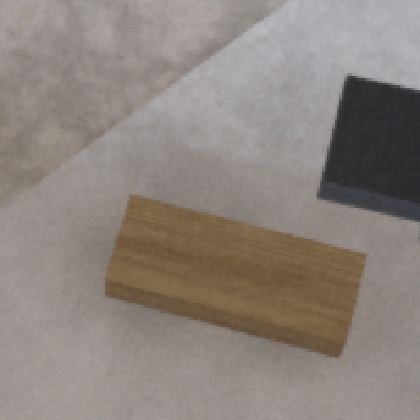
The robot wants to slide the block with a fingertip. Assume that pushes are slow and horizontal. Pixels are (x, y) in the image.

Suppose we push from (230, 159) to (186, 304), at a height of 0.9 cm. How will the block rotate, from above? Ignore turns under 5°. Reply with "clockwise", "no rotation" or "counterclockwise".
counterclockwise
